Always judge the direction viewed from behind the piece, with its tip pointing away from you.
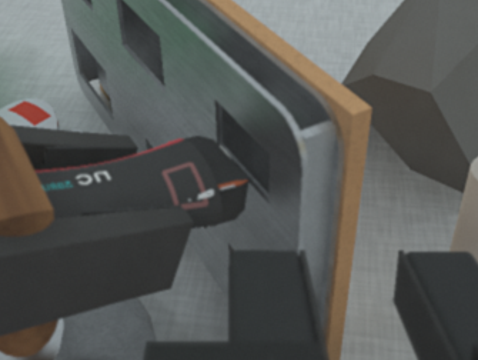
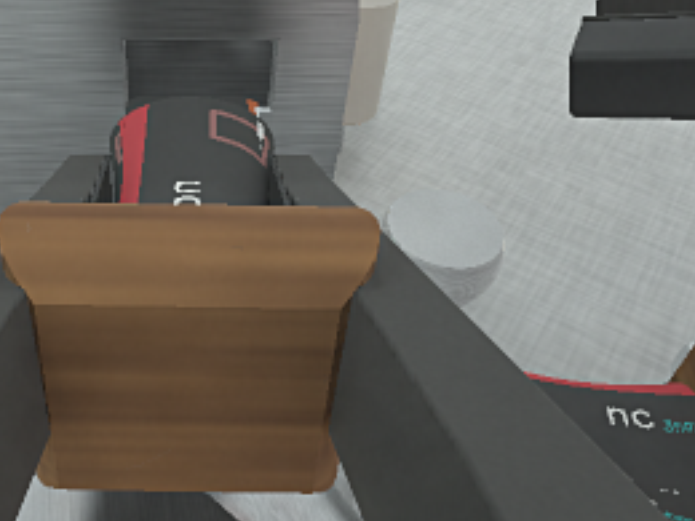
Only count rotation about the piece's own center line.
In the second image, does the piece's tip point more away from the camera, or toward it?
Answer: Away
